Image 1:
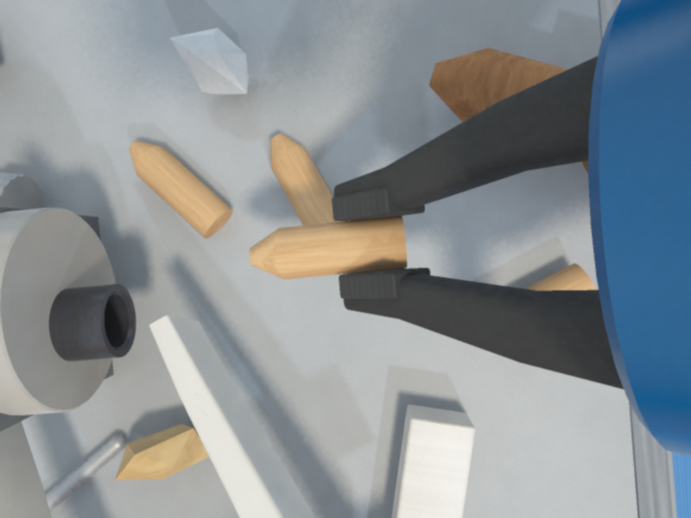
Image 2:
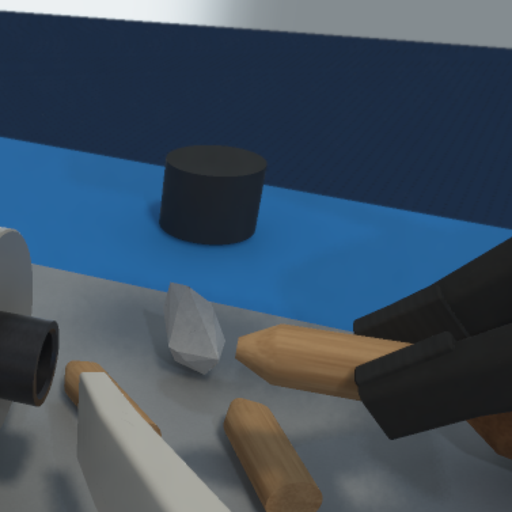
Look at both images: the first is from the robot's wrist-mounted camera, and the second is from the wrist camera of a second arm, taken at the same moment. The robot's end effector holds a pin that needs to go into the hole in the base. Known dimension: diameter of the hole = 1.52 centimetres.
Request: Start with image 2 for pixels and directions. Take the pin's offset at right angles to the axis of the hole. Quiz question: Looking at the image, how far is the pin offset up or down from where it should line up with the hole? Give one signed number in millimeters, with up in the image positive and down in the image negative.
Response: +11.9 mm

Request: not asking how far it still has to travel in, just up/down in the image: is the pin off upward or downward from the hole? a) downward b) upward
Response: b

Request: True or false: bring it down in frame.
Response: True

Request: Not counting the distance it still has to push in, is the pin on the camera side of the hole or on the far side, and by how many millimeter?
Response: On the far side, 9.8 mm.

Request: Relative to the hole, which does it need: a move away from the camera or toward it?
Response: toward

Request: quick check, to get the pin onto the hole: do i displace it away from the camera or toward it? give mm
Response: toward the camera, 9.8 mm
